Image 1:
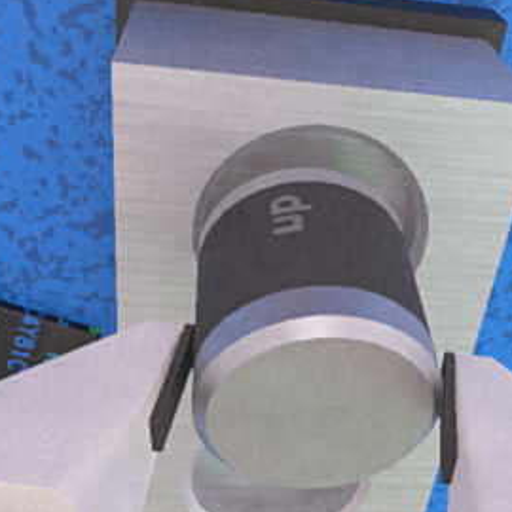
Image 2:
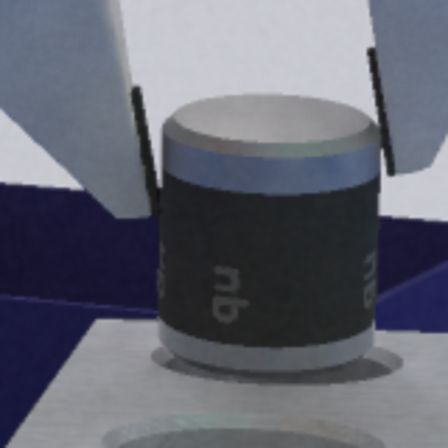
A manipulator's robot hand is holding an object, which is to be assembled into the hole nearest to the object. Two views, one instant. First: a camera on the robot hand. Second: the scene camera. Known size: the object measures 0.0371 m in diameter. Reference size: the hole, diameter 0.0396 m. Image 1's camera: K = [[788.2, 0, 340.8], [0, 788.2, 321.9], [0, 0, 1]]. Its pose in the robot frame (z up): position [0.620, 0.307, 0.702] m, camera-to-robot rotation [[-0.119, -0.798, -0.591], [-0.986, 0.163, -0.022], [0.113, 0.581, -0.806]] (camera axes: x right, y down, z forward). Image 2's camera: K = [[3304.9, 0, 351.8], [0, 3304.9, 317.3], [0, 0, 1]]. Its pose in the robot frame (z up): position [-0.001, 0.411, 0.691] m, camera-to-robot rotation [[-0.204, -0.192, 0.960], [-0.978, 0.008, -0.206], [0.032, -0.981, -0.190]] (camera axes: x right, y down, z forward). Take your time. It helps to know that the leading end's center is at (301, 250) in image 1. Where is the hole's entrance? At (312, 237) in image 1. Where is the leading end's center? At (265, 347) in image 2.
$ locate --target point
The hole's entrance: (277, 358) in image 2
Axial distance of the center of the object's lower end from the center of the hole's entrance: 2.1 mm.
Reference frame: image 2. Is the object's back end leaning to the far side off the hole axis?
No

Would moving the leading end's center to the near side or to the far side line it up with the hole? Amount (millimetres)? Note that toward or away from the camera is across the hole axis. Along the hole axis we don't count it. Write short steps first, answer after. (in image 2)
Image 2: leading end at (265, 347), hole at (277, 358)
Image 1: leading end at (301, 250), hole at (312, 237)
Let g be the gap along the axis, d the offset away from image 2's camera, and s the offset to the right in image 2
s ≈ -2.1 mm
In image 2 it looks 1.8 mm out along the axis: 0.98 g + 0.2 d = 1.8
In image 1 it looks 1.9 mm out along the axis: 0.5 g - 0.85 d + 0.17 s = 1.9
Solving: g = 2.1 mm, d = -1.4 mm
So: 1.4 mm to the far side

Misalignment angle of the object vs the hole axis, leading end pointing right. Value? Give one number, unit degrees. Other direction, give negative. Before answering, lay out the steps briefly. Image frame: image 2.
Leading end at (265, 347)
30 mm back along its center line: (270, 179)
If it were straight, that would be at (270, 174)
The difference has a component of 0.1 px right
At about 5.9 px/mm, that's 0.1 / 5.9 = 0.0 mm
Its back end leans asin(0.0 / 30) = 0° that way
So: 0
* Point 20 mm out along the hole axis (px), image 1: (322, 298)
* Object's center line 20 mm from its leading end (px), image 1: (310, 323)
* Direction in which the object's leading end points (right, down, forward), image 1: [-0.11, -0.67, 0.73]
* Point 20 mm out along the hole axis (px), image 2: (280, 244)
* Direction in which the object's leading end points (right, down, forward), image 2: [-0.03, 0.95, 0.30]
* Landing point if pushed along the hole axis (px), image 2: (265, 359)
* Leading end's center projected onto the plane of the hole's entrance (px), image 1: (300, 244)

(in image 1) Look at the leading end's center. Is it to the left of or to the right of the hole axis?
Left

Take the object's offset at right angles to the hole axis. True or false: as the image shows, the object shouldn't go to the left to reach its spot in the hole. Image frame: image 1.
True
